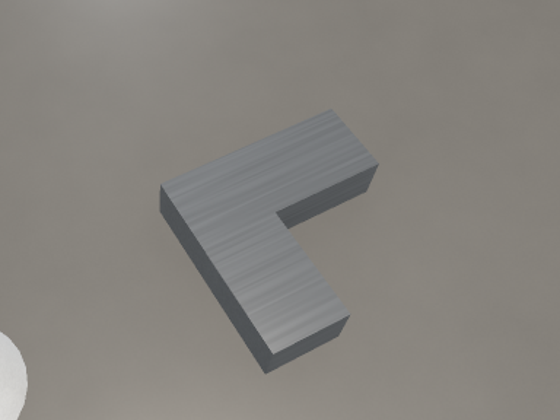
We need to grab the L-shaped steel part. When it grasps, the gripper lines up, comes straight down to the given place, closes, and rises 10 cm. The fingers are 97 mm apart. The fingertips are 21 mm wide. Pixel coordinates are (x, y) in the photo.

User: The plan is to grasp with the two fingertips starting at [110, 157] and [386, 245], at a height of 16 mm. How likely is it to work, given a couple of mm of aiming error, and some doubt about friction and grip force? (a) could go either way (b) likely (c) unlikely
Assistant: a
